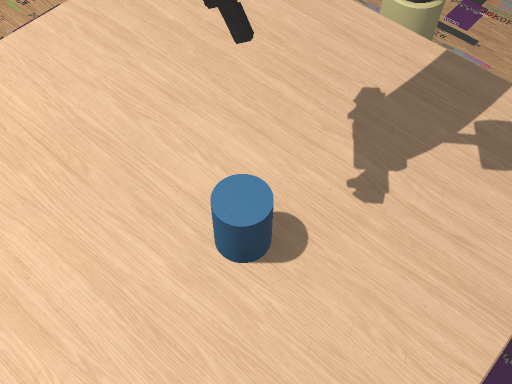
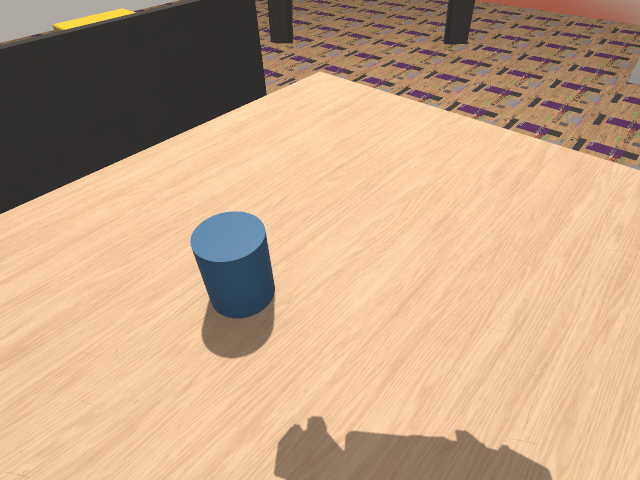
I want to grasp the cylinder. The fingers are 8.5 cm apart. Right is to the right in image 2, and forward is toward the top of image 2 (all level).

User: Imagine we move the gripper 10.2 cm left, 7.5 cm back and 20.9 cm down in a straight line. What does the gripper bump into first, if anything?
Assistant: Nothing
